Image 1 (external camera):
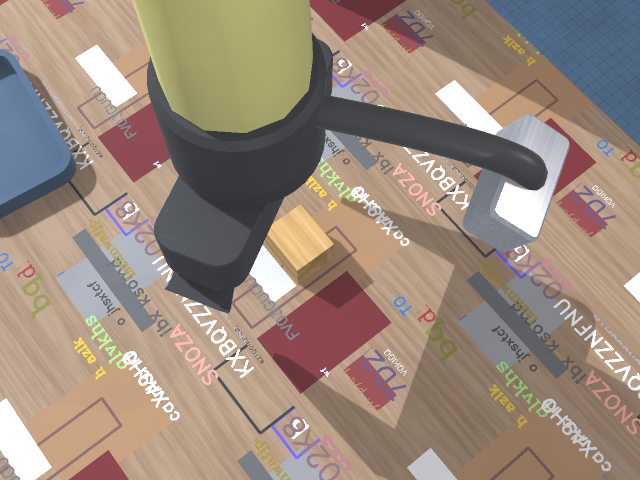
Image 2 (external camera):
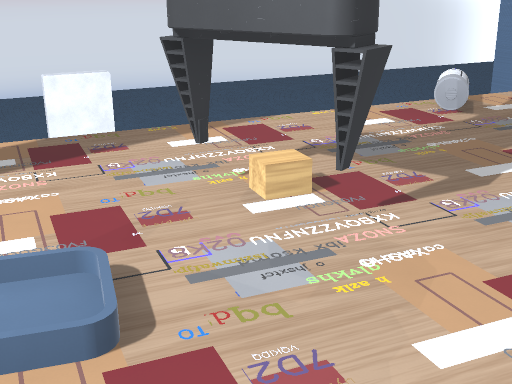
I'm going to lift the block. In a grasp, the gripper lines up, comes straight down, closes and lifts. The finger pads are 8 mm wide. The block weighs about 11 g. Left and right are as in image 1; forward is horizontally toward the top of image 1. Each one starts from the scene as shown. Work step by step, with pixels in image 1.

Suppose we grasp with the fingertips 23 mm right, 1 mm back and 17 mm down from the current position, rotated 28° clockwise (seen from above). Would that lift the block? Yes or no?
Open fingertips: (236, 291) and (367, 190)
Their height above the table: 12 mm
Way in: clear.
The fingers overlap it by 10 mm from their tips.
Width at the pads: 26 mm
Once gripped, the pads press on it head-on.
Weight: about 11 g
Center of mass: (299, 244), 0 mm horizontally from the middle of where it's gripped
The pads can hold that.
Answer: Yes

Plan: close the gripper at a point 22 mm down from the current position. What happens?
Open fingertips: (228, 316) and (295, 172)
Their height above the table: 7 mm
Way in: clear.
The fingers overlap it by 15 mm from their tips.
They only catch its edge, so the first finger pushes it aside.
Answer: A finger catches its edge, and pushes it aside.
